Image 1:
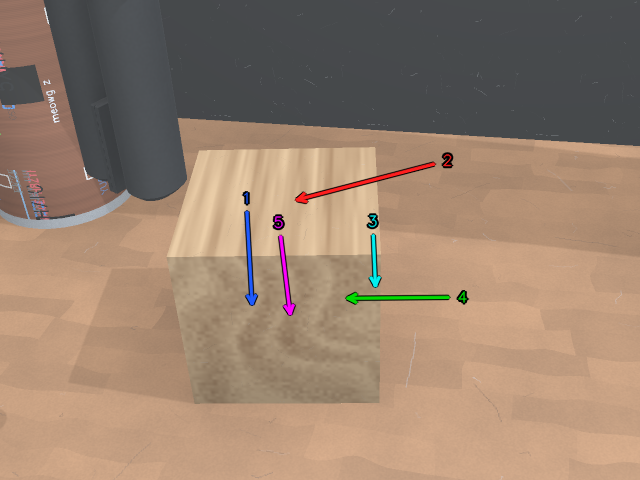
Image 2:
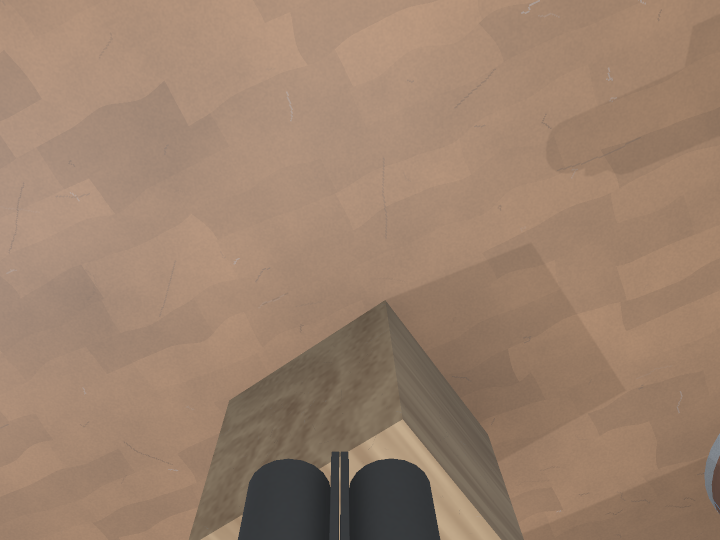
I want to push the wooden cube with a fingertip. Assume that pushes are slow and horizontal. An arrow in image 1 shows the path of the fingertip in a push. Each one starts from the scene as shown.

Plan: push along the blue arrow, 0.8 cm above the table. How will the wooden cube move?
It slides, and turns counterclockwise by about 10° (seen from above).

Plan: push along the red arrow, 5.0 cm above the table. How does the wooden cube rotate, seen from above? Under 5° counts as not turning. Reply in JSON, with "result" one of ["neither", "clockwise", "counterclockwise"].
{"result": "counterclockwise"}
